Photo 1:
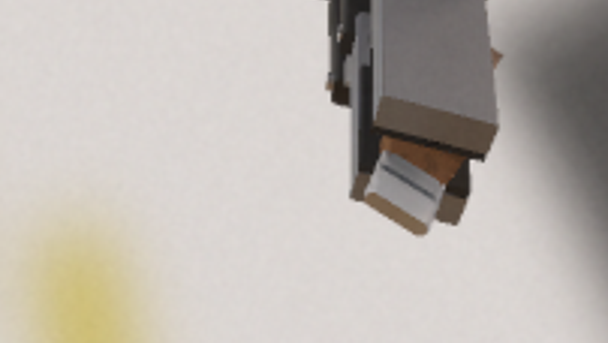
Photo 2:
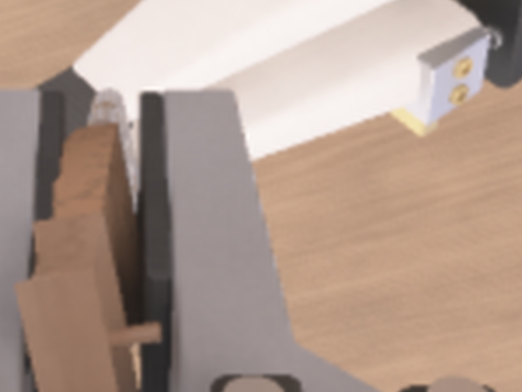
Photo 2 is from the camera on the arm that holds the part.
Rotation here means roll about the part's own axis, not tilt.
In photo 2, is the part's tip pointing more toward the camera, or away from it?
away
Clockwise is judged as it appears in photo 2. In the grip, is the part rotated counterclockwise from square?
yes
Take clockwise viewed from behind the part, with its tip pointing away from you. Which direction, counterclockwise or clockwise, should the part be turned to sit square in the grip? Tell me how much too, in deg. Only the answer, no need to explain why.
clockwise, 11°
